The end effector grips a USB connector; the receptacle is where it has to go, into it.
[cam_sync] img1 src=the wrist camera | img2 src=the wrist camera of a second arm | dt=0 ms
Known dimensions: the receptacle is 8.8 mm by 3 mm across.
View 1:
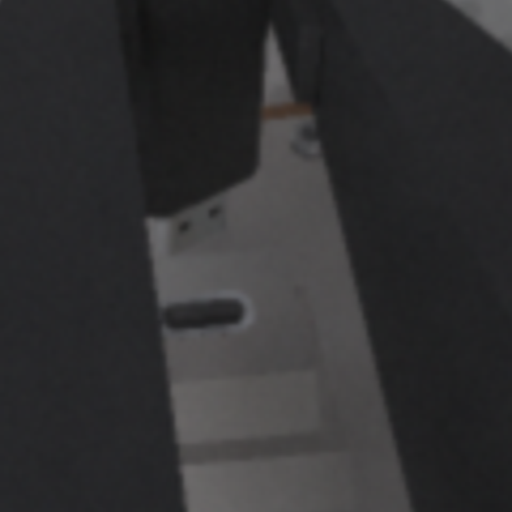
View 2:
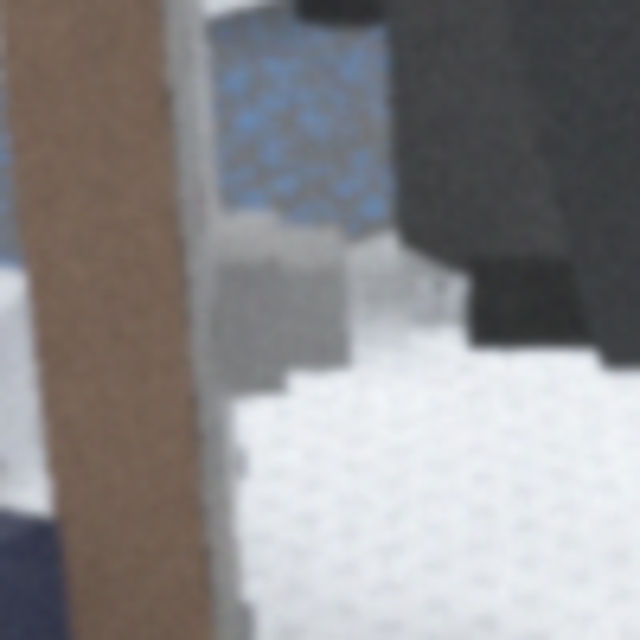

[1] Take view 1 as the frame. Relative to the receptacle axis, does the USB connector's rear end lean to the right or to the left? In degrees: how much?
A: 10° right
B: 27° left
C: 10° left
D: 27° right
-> A
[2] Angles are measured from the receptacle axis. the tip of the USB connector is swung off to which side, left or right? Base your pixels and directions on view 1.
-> left
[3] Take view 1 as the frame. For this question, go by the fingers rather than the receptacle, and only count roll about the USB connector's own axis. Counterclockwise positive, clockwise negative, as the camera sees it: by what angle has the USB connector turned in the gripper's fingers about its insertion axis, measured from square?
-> 29°
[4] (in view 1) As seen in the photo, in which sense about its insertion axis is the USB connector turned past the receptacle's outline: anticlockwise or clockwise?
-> anticlockwise
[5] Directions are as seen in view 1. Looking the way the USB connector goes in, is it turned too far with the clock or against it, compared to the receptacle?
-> Against it
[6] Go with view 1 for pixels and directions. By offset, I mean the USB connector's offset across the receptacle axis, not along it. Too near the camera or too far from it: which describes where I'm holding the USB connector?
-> Too far from it.
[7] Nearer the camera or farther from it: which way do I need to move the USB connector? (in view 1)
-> Nearer the camera.
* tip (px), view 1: (191, 235)
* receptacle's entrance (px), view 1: (203, 314)
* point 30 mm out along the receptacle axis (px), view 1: (163, 74)
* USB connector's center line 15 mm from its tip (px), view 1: (196, 114)
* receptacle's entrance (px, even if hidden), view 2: (345, 296)
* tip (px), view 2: (413, 303)
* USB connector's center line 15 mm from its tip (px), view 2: (529, 302)
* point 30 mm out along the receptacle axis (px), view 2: (577, 281)
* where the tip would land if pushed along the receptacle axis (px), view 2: (346, 308)
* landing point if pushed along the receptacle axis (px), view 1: (201, 300)
